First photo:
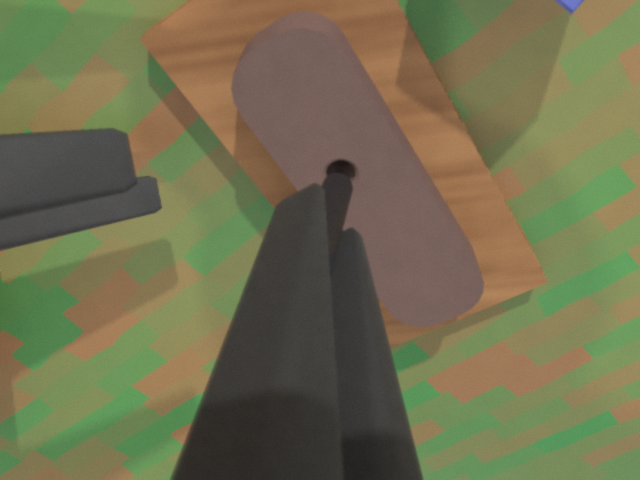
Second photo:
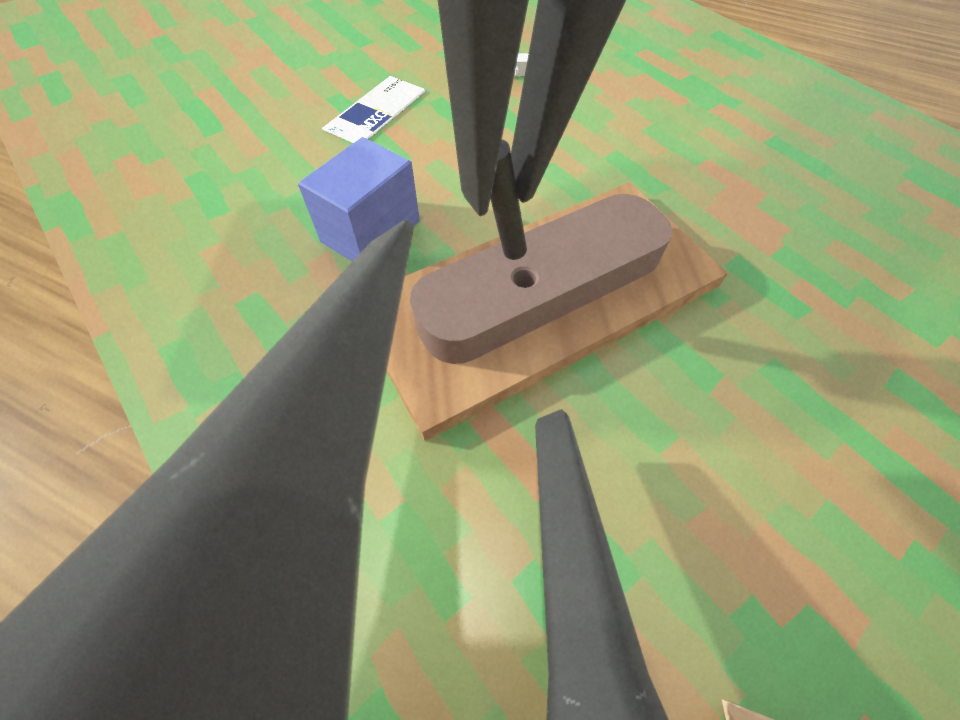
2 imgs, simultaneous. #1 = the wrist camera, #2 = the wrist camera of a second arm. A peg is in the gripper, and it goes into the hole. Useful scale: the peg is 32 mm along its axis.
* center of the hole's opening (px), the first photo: (340, 174)
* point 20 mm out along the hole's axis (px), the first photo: (340, 226)
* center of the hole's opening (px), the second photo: (524, 277)
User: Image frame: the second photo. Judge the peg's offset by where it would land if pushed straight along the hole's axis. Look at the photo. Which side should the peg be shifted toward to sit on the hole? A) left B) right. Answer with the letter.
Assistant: B
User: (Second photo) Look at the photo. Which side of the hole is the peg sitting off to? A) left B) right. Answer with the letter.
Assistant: A
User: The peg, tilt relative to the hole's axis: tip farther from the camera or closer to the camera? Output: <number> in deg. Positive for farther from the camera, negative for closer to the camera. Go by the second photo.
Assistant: 7
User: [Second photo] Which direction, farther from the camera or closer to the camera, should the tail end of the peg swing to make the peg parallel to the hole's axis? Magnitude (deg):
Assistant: farther, 7 degrees
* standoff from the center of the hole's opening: 11 mm
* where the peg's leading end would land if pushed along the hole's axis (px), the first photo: (337, 160)
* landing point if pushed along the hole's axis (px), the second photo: (512, 278)
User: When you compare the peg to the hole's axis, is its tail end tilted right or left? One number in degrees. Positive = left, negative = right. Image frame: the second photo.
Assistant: 10
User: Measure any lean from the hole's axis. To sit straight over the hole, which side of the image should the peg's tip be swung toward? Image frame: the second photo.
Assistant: Left
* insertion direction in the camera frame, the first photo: [0.03, -0.58, 0.82]
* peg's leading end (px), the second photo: (515, 250)
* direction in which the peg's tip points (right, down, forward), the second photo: [0.18, 0.42, 0.89]
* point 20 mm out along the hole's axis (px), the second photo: (531, 223)
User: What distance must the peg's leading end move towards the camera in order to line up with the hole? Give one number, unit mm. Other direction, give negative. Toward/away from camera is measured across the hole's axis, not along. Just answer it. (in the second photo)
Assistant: -1
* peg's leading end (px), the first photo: (337, 187)
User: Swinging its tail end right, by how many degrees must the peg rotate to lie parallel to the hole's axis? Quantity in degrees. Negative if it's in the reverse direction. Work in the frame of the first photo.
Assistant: 6
